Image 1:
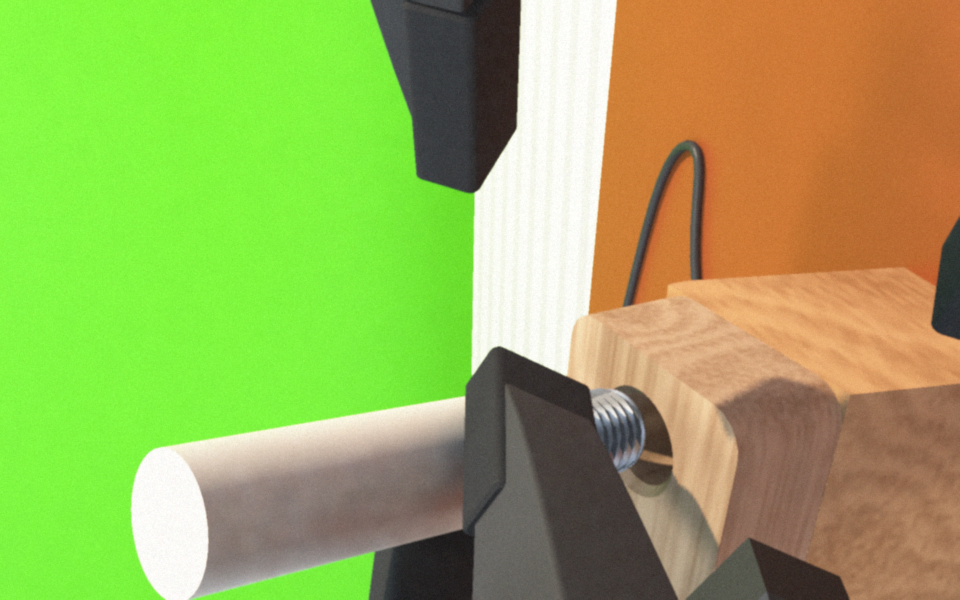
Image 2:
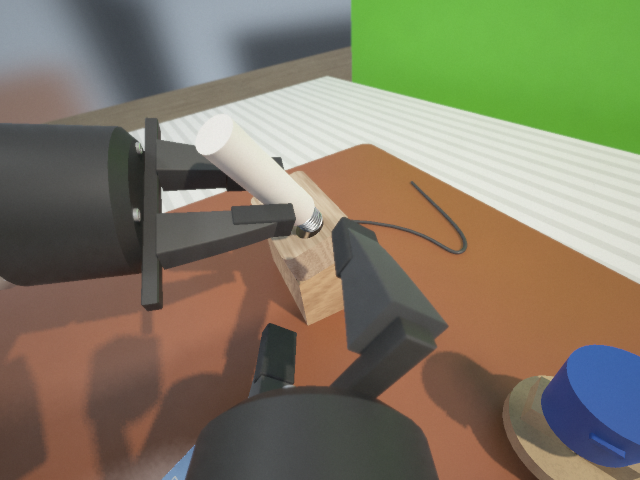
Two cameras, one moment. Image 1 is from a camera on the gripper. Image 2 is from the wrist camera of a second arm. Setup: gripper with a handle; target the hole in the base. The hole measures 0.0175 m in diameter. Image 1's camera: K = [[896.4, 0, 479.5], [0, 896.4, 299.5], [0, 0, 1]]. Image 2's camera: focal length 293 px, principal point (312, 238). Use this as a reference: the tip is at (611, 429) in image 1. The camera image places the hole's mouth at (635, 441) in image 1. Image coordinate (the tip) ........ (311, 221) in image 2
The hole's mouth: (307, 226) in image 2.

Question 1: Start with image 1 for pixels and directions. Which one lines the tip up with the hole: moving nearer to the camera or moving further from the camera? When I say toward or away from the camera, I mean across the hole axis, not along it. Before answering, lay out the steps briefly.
Image 1: tip at (611, 429), hole at (635, 441)
Image 2: tip at (311, 221), hole at (307, 226)
Let g be the gap along the axis, d the offset away from image 1's camera, and s the offset downward in image 1
s ≈ -3.2 mm
In image 1 it looks 3.5 mm out along the axis: 0.83 g + 0.56 d + 0.01 s = 3.5
In image 2 it looks 3.6 mm across the axis (right is positive): 0.67 d - 0.74 s = 3.6
Solving: g = 3.0 mm, d = 1.8 mm
Answer: nearer
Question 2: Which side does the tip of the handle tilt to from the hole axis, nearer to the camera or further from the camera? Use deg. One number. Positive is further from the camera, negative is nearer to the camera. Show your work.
If it were straight, the handle would be seen about 57° from end-on
It's seen about 36° from end-on
Its tail end leans 57 - 36 = 21° nearer to the camera, so its tip points further from the camera
Answer: 21
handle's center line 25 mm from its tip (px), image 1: (524, 448)
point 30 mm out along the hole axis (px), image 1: (494, 483)
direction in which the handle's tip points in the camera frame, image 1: [0.68, -0.02, 0.73]
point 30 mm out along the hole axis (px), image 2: (289, 190)
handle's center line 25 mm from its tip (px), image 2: (293, 204)
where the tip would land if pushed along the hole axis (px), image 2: (313, 224)
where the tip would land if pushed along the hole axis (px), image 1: (624, 425)
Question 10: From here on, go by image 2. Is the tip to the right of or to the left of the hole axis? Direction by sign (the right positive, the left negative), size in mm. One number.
3.6
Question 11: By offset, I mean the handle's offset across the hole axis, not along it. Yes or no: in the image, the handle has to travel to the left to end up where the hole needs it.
Yes
